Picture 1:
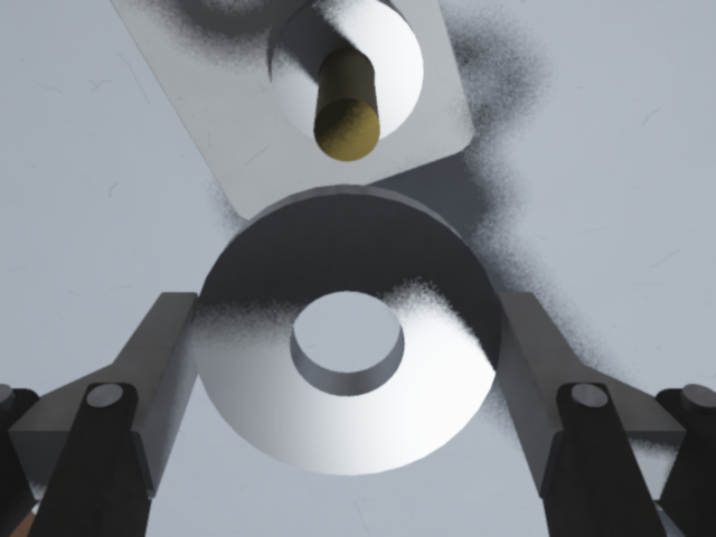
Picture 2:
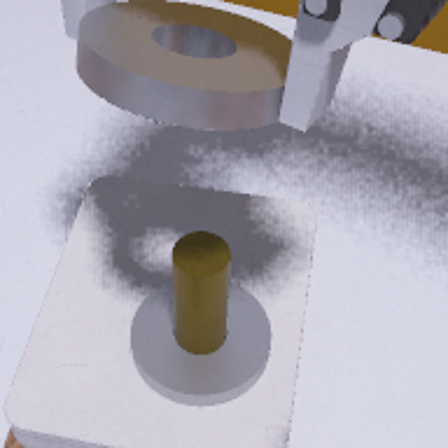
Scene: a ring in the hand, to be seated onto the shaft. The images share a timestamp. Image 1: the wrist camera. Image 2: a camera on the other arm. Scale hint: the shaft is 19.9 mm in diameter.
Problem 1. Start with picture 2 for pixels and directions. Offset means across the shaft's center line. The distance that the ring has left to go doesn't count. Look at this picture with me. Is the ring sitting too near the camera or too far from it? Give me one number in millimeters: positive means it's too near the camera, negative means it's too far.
+6 mm

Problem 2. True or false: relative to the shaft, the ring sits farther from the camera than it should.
False

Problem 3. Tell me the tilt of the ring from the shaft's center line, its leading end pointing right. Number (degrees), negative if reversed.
-10

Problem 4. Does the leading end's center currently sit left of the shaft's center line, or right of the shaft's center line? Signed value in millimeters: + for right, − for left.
-4

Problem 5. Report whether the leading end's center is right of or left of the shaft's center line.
Left

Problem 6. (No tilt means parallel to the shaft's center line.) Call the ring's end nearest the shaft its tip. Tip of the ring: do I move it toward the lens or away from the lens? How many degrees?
Away from the lens, 15°

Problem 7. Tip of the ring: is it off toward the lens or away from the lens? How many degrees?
Toward the lens, 15°
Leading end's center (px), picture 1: (346, 324)
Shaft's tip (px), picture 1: (346, 131)
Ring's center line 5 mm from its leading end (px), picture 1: (347, 335)
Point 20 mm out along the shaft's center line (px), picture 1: (346, 161)
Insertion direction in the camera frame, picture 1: [0.00, -0.59, 0.81]
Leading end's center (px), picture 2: (187, 77)
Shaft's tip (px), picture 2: (201, 253)
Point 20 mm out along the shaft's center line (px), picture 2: (201, 214)
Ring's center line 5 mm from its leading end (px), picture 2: (191, 58)
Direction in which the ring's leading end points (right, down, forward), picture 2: [-0.15, 0.77, 0.62]
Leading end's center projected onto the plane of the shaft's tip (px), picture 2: (189, 267)
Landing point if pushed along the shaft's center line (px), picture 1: (347, 152)
